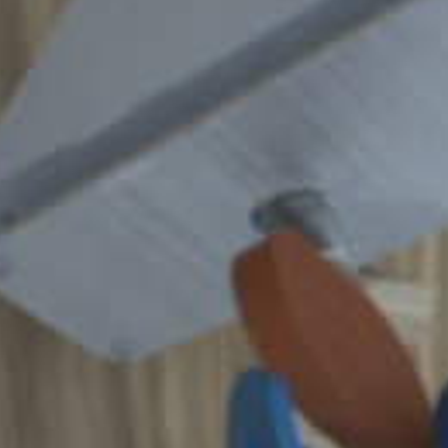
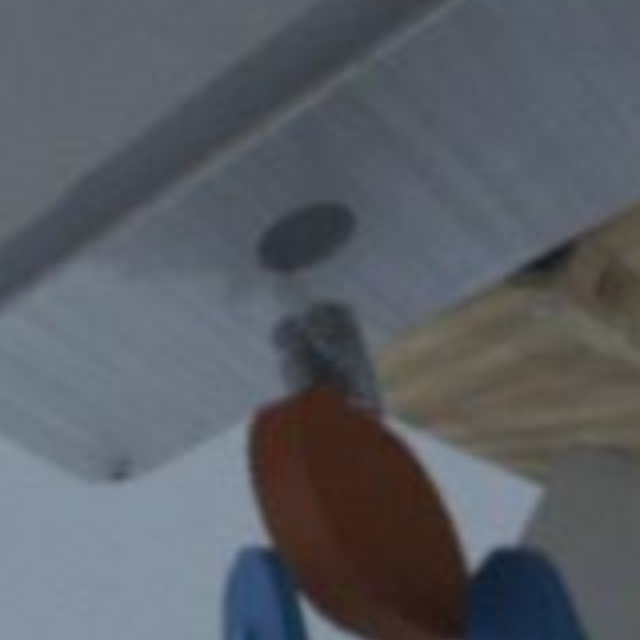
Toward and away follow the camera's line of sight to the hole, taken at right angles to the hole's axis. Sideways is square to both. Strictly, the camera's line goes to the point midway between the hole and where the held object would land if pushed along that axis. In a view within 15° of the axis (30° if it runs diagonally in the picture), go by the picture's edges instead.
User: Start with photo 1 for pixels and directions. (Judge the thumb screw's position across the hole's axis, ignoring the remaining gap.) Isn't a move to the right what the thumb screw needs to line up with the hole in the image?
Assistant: No

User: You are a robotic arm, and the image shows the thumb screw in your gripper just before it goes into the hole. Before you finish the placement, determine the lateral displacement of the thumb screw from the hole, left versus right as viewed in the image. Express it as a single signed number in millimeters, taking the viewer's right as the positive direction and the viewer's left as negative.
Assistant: +1.4 mm

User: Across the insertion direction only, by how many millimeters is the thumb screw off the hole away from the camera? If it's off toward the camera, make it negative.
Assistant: -8.3 mm

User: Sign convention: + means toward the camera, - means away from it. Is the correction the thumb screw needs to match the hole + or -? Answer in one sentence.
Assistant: The correction is -.

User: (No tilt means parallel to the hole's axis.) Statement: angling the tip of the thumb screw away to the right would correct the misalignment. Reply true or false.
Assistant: true

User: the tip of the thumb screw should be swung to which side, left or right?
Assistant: right

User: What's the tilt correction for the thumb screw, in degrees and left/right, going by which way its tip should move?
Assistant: 4° right

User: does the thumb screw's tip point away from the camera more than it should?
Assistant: yes

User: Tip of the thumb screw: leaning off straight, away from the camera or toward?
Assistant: Away
